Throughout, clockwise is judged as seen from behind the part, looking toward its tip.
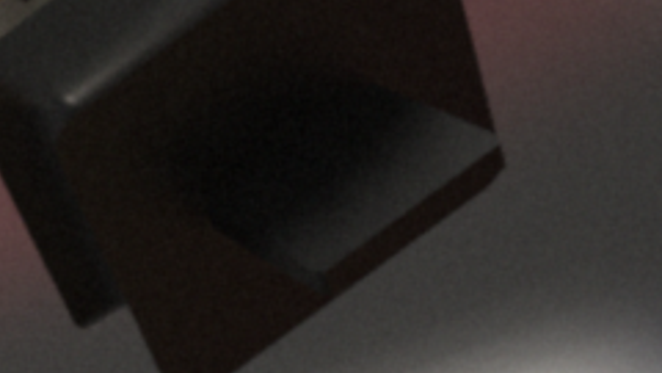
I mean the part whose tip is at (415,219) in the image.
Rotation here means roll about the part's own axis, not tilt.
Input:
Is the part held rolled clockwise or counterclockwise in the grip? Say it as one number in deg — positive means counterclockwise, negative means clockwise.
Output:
18
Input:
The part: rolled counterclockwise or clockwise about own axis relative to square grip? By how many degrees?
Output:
counterclockwise, 18°
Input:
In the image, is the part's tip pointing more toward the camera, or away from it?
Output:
toward
